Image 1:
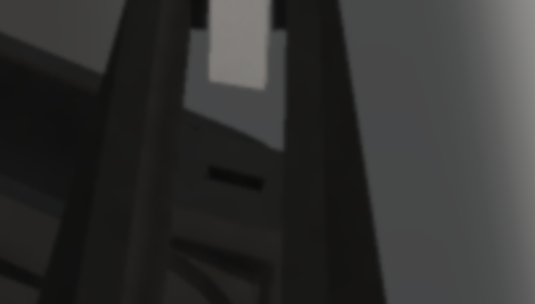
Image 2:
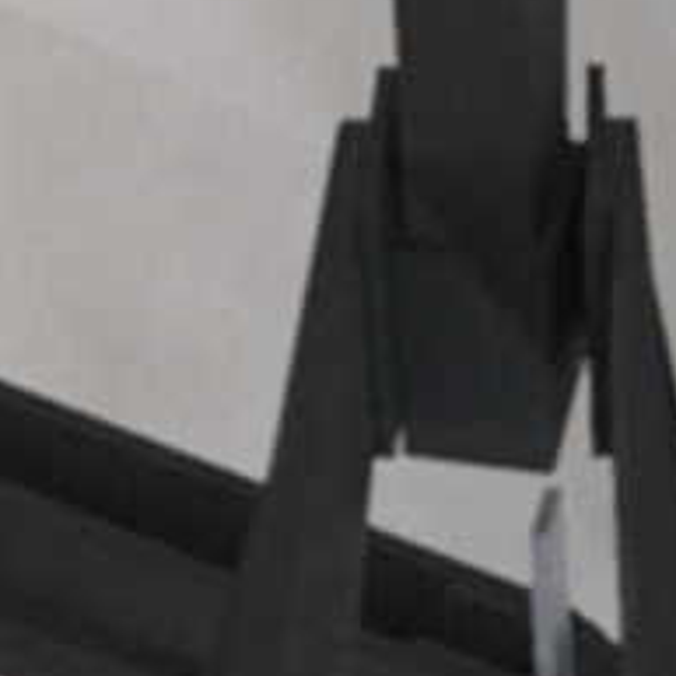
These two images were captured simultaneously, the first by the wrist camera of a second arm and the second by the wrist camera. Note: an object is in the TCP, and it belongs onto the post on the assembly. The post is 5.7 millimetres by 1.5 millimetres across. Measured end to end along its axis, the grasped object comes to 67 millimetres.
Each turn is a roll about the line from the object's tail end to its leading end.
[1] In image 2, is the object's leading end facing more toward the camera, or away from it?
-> away
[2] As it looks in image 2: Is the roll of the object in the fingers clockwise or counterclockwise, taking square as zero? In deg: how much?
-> clockwise, 11 deg
